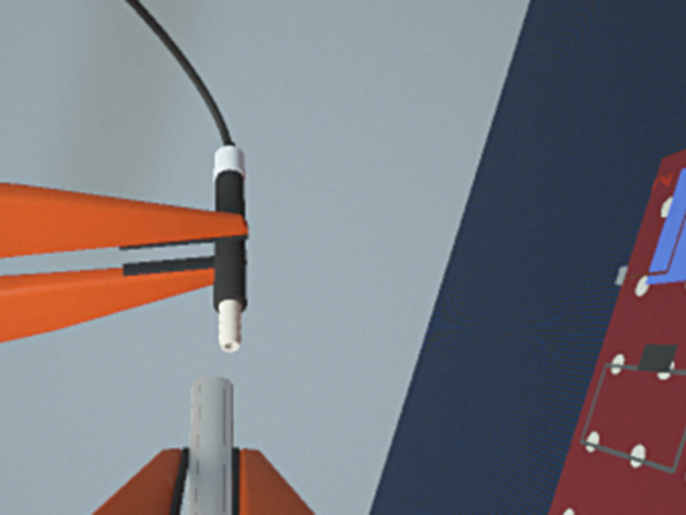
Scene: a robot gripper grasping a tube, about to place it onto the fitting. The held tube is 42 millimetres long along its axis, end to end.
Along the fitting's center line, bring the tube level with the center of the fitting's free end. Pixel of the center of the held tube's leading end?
(213, 347)

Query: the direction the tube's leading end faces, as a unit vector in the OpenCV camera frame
[0.01, -0.83, 0.56]

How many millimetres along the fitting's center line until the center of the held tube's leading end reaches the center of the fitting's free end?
12.1 mm

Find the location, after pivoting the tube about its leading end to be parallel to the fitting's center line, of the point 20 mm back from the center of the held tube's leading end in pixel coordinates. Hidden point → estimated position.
(211, 455)

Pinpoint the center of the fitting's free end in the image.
(230, 346)

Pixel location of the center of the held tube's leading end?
(212, 385)

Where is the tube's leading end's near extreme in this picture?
(212, 375)

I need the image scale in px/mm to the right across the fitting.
3.8

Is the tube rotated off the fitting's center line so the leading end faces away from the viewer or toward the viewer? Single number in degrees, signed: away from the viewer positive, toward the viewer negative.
-2

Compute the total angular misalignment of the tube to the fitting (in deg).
2
